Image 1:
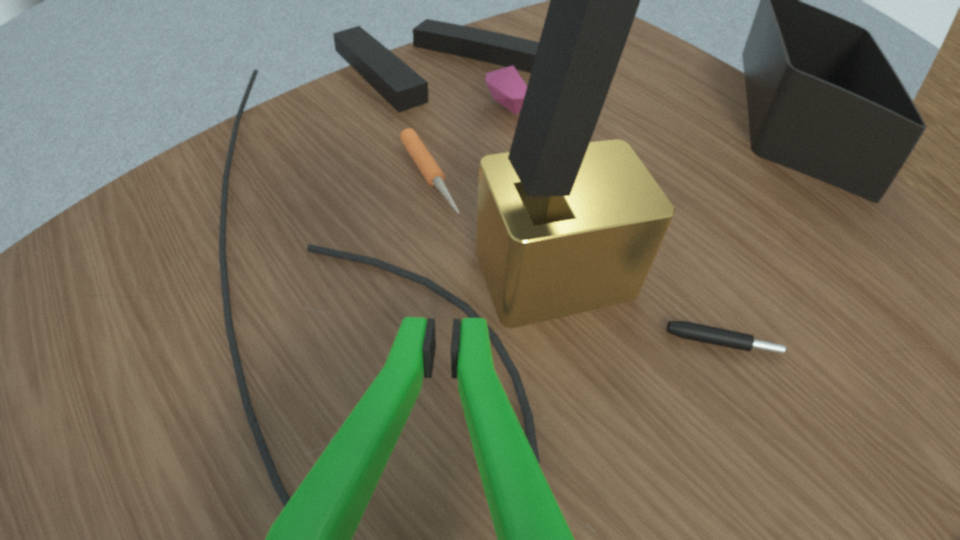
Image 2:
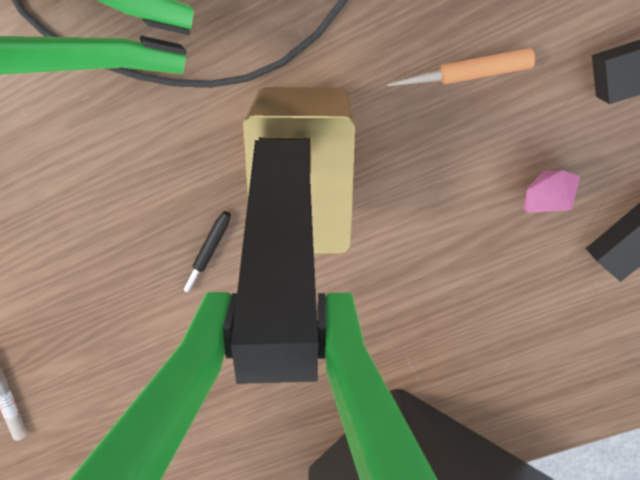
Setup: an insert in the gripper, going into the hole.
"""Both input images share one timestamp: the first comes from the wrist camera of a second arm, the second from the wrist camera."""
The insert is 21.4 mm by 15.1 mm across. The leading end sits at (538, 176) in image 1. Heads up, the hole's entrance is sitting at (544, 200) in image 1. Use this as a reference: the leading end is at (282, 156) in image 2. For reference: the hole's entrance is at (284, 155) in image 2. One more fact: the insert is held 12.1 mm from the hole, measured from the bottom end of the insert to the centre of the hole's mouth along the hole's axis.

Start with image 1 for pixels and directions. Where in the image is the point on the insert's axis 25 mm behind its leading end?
(558, 113)

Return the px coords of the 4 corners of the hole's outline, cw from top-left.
(514, 183), (553, 177), (575, 218), (533, 225)

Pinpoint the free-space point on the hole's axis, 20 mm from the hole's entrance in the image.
(551, 156)

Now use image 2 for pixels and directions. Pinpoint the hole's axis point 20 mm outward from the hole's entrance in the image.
(281, 172)

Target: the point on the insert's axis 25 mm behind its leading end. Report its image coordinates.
(281, 189)

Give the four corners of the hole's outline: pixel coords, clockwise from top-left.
(258, 138), (310, 138), (310, 173), (260, 172)

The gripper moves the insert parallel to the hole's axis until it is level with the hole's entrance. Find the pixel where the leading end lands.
(284, 147)

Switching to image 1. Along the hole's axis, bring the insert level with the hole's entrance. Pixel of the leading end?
(534, 202)

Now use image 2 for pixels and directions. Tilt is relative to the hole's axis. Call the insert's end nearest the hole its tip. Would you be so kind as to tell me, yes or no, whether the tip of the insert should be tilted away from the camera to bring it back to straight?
Yes

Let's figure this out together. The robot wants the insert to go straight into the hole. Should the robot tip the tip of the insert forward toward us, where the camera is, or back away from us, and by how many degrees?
Back away from us, 9 degrees.

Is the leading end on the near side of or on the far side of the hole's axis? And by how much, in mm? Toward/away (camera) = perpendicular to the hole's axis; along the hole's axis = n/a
3.8 mm to the near side

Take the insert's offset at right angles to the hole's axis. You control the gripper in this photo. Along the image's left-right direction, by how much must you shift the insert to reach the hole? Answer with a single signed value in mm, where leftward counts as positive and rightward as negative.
-1.0 mm

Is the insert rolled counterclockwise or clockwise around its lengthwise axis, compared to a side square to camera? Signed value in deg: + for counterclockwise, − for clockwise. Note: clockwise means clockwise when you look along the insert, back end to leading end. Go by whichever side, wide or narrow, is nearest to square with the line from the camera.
4

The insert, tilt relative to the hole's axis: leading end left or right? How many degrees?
5° left
